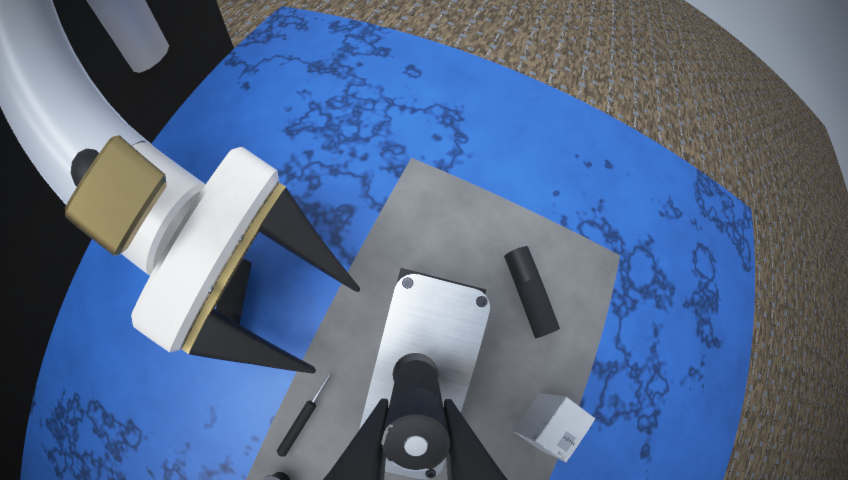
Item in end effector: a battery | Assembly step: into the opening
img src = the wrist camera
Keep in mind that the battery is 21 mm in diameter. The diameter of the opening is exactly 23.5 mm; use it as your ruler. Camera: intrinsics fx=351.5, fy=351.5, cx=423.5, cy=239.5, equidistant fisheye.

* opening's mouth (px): (415, 374)
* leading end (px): (416, 380)
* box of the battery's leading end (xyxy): [395, 360, 437, 399]
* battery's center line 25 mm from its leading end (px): (416, 396)
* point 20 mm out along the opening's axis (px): (415, 386)
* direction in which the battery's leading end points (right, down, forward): [-0.02, 0.10, 1.00]
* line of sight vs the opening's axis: 16°
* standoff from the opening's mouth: 6.7 mm
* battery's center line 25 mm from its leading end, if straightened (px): (416, 396)
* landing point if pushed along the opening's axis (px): (416, 376)
